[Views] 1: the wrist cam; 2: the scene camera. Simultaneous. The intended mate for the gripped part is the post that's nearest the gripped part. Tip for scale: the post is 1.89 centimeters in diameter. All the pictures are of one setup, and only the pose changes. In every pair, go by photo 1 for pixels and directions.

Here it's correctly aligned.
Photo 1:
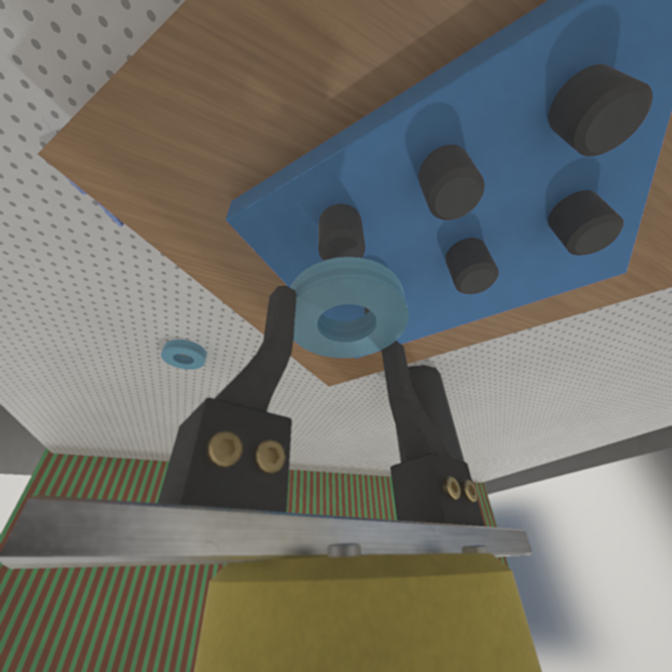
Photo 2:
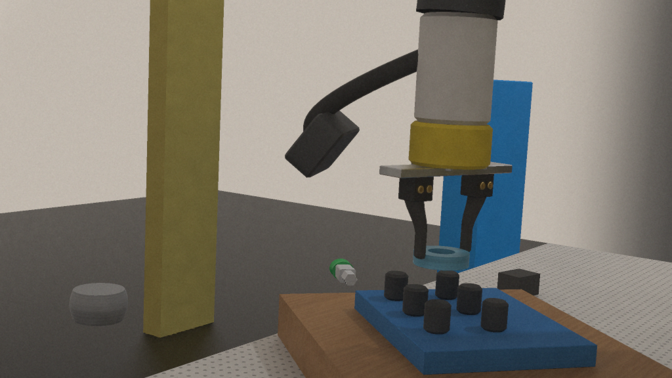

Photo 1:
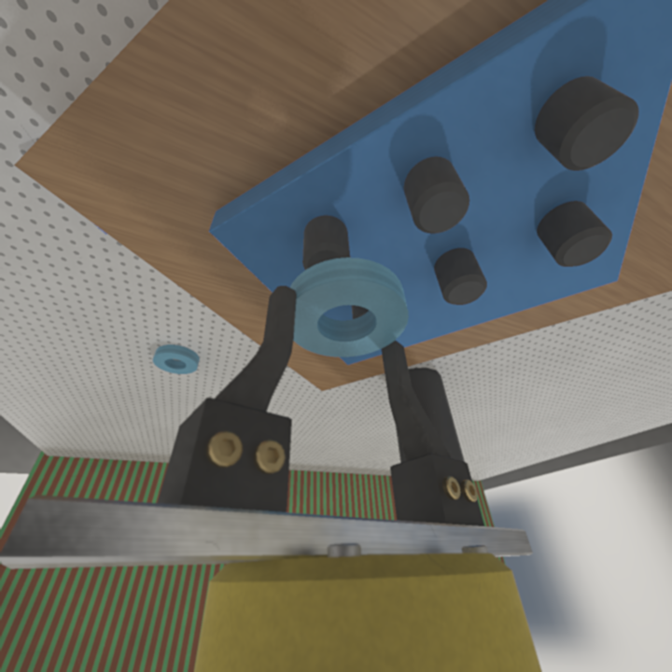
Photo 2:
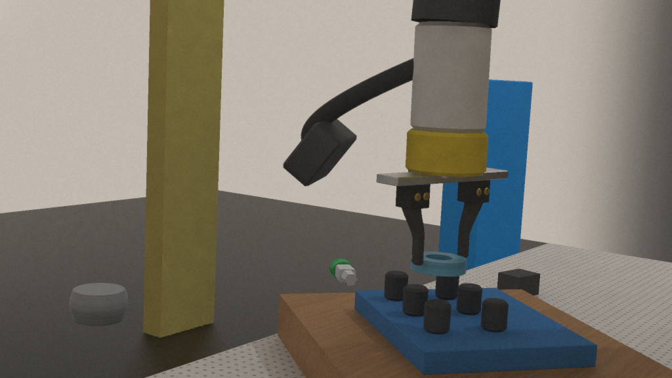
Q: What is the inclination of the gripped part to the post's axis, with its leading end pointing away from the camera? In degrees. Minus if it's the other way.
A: -1
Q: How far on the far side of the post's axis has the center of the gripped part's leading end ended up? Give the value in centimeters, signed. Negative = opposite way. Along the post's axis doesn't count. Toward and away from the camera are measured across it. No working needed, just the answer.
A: -0.19
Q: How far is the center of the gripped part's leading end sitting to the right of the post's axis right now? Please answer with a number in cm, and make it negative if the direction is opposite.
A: 0.60
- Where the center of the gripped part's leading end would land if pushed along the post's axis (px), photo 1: (342, 261)
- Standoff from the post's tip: 2.16 cm

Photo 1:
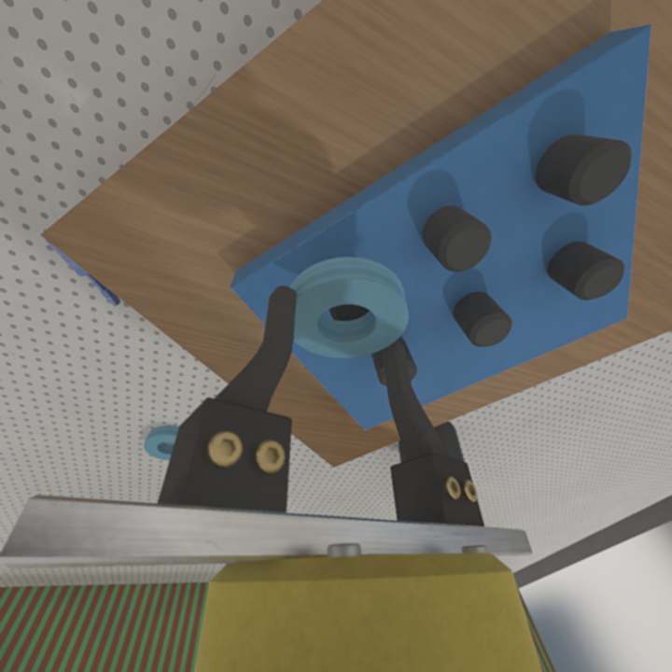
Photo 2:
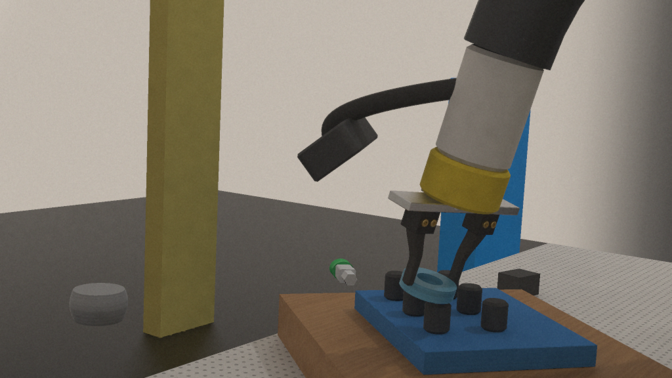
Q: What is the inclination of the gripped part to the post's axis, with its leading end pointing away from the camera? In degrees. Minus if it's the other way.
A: -13
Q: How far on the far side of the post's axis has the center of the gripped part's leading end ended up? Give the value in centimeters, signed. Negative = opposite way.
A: -0.95
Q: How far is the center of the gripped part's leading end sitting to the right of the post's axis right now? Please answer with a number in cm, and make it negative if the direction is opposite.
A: -0.25
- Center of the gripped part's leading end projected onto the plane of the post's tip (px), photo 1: (342, 291)
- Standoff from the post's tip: 0.80 cm
